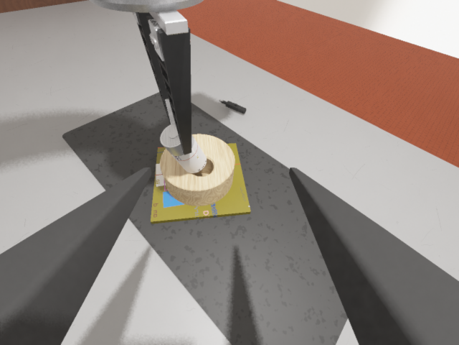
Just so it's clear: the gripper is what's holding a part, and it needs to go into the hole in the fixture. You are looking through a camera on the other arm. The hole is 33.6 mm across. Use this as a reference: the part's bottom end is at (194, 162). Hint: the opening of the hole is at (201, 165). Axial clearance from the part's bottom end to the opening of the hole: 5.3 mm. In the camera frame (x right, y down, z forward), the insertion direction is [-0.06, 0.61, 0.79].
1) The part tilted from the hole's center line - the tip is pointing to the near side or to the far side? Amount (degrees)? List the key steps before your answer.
Tip at (194, 162)
50 mm back along its center line: (178, 140)
If it were straight, that would be at (191, 134)
The difference has a component of 3.6 px to the near side
At about 0.61 px/mm, that's 3.6 / 0.61 = 5.9 mm
Its back end leans asin(5.9 / 50) = 7° that way, so its tip points to the far side
Final answer: Far side, 7°

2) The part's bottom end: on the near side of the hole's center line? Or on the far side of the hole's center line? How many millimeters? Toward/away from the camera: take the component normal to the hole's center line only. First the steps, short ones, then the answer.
Tip at (194, 162), hole at (201, 165)
Gap along the axis ≈ 5.3 mm
Pushed straight in, it lands at (195, 164)
Its miss has a component of 1.5 px to the far side
Scale that way ≈ 0.57 px/mm
Offset = 1.5 / 0.57 = 2.6 mm
Final answer: Far side, 2.6 mm

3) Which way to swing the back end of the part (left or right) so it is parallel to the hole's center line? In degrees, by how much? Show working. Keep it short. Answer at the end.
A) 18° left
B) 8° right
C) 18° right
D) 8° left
Tip at (194, 162)
50 mm back along its center line: (178, 140)
If it were straight, that would be at (191, 134)
The difference has a component of 13.8 px left
At about 0.89 px/mm, that's 13.8 / 0.89 = 15.5 mm
Its back end leans asin(15.5 / 50) = 18° that way, so its tip points right
Final answer: C

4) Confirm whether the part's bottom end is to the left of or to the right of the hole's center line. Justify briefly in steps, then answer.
Tip at (194, 162), hole at (201, 165)
Gap along the axis ≈ 5.3 mm
Pushed straight in, it lands at (195, 164)
Its miss has a component of 6.0 px left
Scale that way ≈ 0.74 px/mm
Offset = 6.0 / 0.74 = 8.1 mm
Final answer: Left
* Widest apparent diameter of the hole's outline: 25 px
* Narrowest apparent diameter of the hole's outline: 19 px
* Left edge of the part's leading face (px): (183, 165)
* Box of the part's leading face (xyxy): [183, 151, 206, 173]
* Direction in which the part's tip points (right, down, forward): [0.23, 0.45, 0.86]
